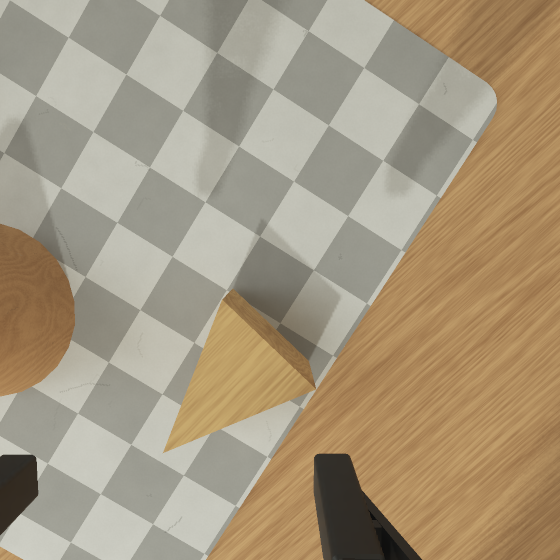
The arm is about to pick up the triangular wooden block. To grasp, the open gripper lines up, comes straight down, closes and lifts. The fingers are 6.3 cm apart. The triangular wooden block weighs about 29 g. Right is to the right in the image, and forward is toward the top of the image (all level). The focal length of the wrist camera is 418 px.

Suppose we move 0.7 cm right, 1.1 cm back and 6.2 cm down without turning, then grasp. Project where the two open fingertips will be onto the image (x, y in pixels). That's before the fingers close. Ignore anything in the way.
(152, 412) and (318, 412)

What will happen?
It's held firmly, and lifts cleanly.

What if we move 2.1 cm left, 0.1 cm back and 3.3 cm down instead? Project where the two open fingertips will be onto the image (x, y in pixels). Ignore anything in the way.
(30, 418) and (235, 418)
